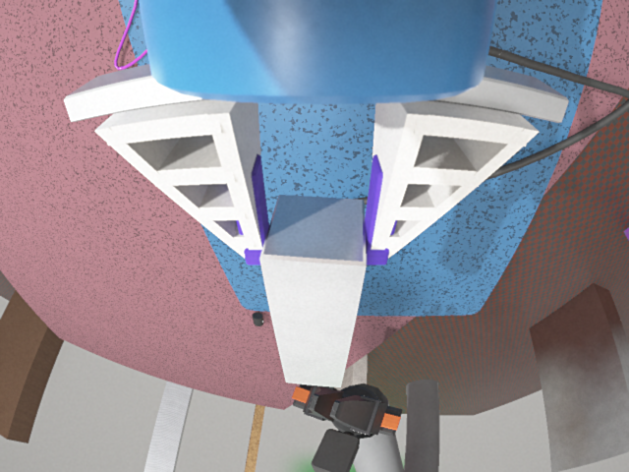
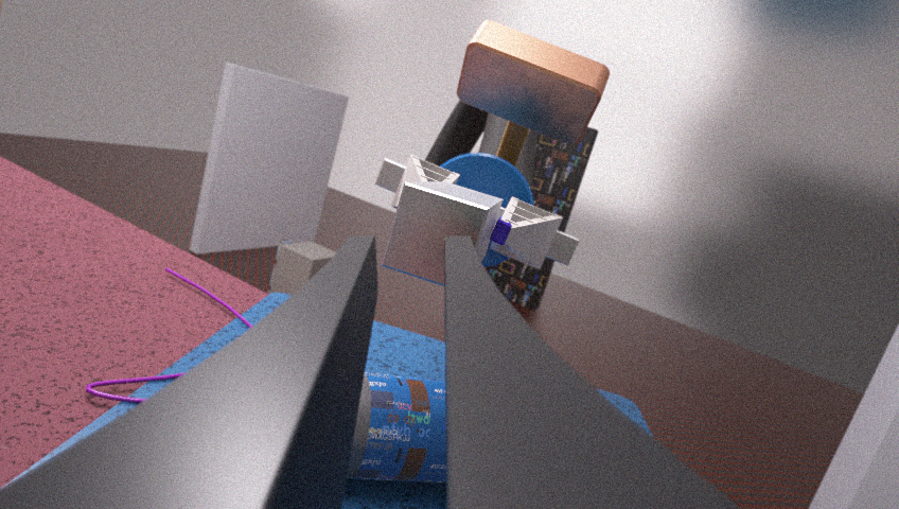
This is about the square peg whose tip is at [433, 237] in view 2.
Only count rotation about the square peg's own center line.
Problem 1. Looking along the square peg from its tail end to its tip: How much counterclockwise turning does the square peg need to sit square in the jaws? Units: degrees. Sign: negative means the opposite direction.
6
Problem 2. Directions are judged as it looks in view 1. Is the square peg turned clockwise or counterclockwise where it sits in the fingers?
clockwise
